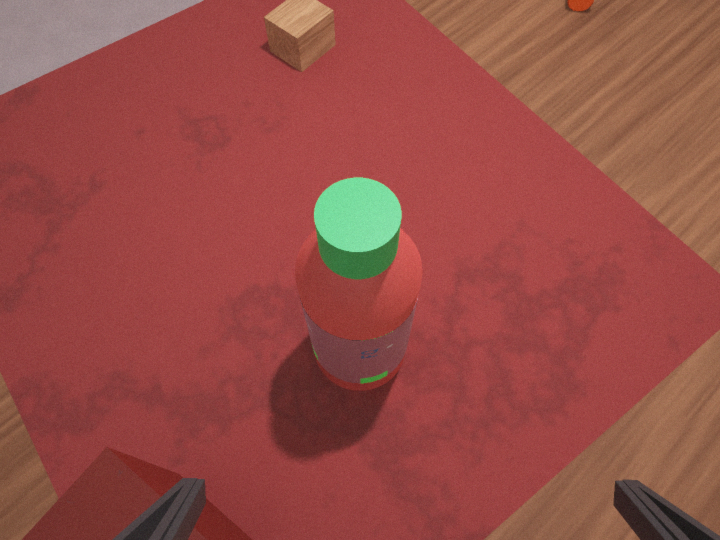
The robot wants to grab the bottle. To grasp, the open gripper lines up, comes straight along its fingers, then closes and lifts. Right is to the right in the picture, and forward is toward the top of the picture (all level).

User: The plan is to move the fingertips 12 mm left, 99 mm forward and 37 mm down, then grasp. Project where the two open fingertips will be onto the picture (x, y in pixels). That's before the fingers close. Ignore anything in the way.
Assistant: [232, 204] and [479, 204]

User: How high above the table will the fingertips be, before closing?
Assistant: 114 mm

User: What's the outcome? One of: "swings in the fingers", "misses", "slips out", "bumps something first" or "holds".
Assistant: holds

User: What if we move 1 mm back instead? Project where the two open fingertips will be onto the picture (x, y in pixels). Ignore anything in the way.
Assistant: [205, 496] and [614, 498]

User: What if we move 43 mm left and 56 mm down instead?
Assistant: [113, 505] and [400, 507]

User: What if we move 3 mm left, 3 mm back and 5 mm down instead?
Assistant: [197, 506] and [595, 508]

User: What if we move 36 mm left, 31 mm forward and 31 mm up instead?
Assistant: [1, 304] and [458, 305]

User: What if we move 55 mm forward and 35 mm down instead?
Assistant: [255, 314] and [533, 315]

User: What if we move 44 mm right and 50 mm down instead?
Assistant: [394, 505] and [691, 506]

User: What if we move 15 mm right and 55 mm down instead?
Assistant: [301, 505] and [590, 507]

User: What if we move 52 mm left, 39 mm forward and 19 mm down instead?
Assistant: [58, 347] and [373, 348]
